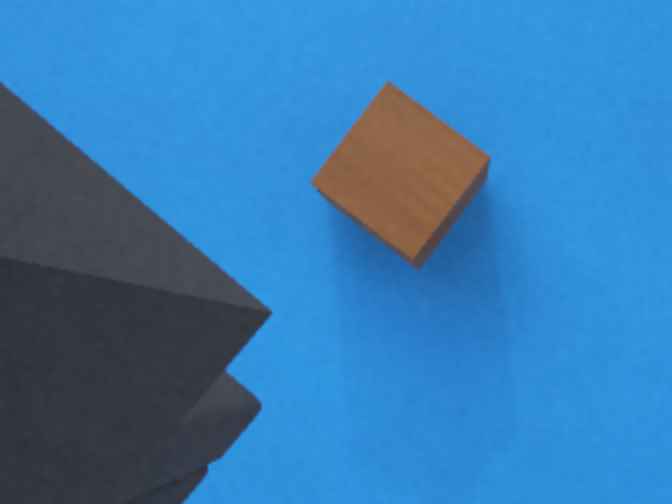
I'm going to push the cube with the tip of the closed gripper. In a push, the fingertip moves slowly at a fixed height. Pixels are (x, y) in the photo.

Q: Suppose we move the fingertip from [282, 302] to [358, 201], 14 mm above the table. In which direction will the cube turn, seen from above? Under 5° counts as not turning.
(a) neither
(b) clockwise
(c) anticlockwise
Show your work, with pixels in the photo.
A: In the photo, it goes mostly up.
The center of mass is at [404, 181].
The push's line passes left of the center of mass.
Pushing up, left of the center of mass, turns it clockwise.
Answer: b
